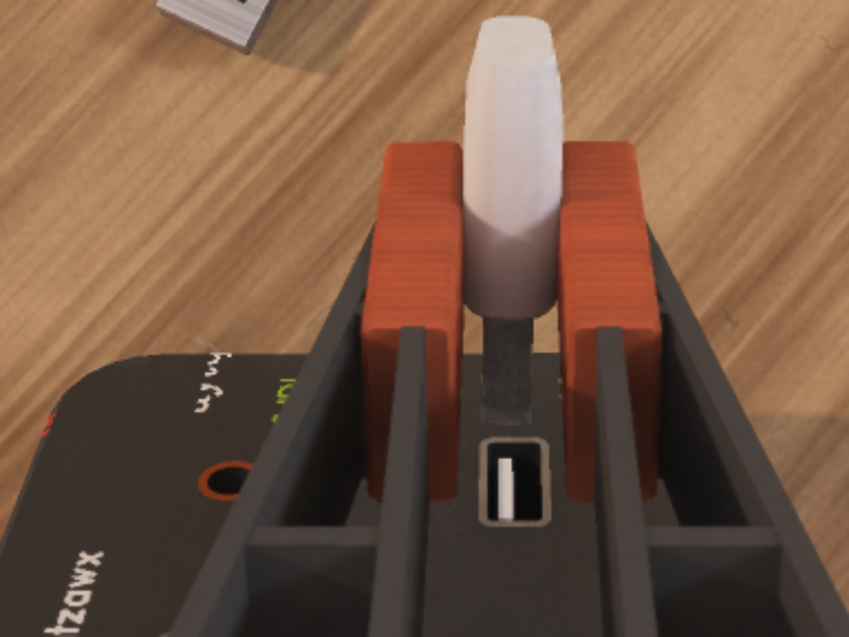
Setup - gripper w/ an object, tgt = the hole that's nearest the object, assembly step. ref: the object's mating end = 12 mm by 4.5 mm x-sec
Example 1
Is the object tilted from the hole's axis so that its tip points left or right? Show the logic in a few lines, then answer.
Tip at (505, 388)
30 mm back along its center line: (513, 102)
If it were straight, that would be at (503, 100)
The difference has a component of 10.0 px right
At about 11.29 px/mm, that's 10.0 / 11.29 = 0.9 mm
Its tail end leans asin(0.9 / 30) = 2° that way, so its tip points left
Answer: left

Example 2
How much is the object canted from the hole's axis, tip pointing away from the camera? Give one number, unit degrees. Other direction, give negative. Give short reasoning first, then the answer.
If it were straight, the object would be seen about 57° from end-on
It's seen about 56° from end-on
Its tail end leans 57 - 56 = 1° toward the camera, so its tip points away from the camera
Answer: 1
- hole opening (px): (514, 480)
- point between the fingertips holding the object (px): (510, 220)
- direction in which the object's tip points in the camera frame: [-0.02, 0.92, 0.39]
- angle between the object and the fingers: 89°
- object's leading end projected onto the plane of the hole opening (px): (506, 479)
